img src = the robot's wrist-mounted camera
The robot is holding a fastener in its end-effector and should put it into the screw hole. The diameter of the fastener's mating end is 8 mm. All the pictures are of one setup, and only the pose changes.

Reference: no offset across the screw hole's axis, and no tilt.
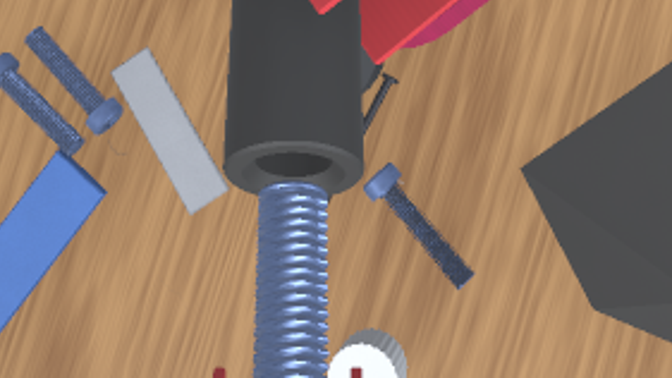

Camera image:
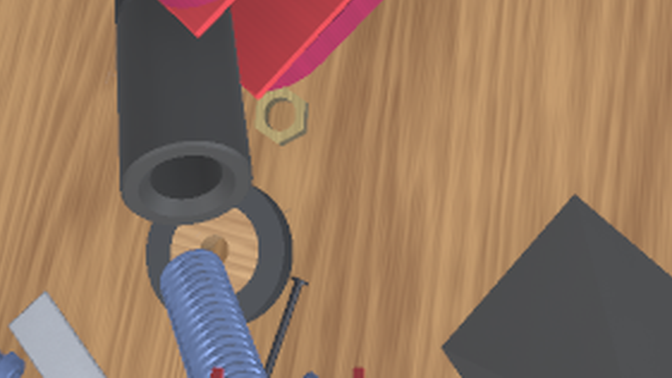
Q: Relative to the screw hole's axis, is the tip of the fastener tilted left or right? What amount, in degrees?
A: 10° left

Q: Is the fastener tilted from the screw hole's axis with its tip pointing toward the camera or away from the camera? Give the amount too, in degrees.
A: 17° away

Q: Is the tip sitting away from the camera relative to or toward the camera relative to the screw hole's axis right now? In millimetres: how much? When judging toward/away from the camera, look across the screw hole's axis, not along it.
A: 5.6 mm away

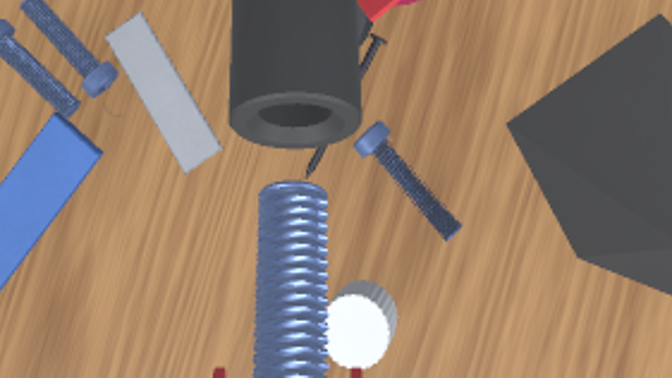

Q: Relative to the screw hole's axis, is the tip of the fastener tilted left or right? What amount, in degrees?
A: 1° right

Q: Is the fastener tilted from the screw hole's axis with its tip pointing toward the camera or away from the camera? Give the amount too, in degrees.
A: 2° away

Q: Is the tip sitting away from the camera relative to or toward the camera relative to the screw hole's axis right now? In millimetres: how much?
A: 4.1 mm toward

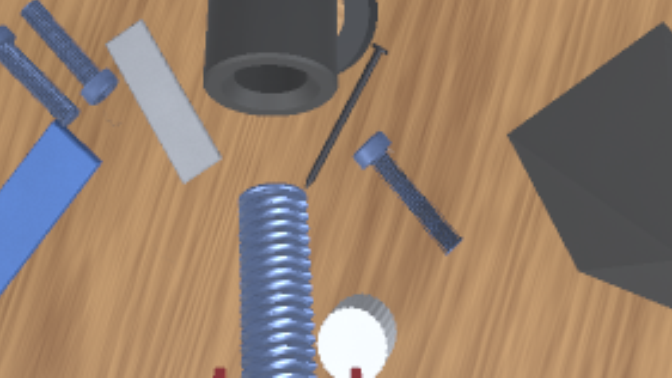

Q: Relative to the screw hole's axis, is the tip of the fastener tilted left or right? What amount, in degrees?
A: 3° left

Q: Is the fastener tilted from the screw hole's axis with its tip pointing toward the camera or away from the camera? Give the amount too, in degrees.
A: 2° away

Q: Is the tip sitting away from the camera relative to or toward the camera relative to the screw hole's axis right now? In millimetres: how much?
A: 1.3 mm away

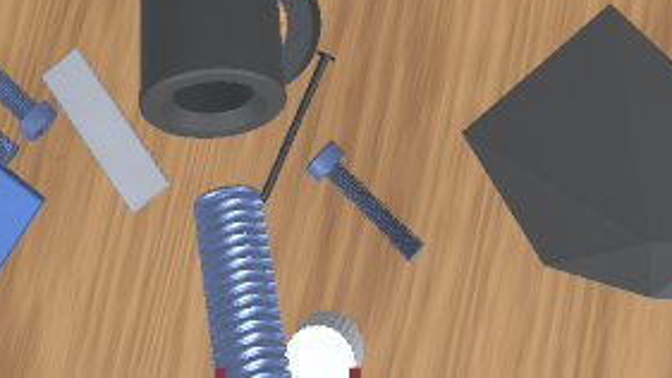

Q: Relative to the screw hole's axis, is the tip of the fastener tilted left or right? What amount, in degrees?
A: 6° left

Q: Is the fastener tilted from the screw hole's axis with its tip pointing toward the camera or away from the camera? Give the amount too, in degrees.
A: 1° away

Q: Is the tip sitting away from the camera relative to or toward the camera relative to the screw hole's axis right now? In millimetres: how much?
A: 10.6 mm away

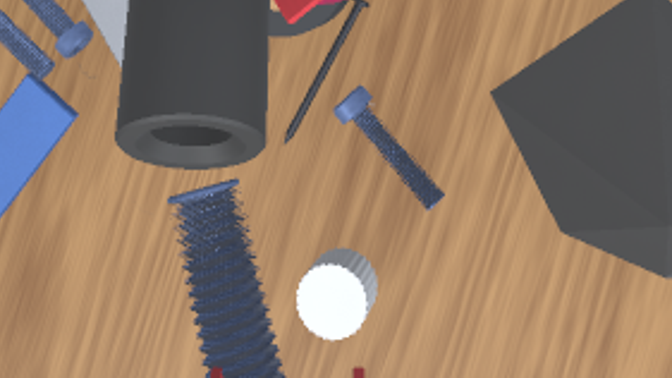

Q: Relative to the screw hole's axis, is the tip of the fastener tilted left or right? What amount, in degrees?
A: 17° left

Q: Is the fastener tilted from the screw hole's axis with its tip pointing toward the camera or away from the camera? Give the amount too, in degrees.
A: 18° toward
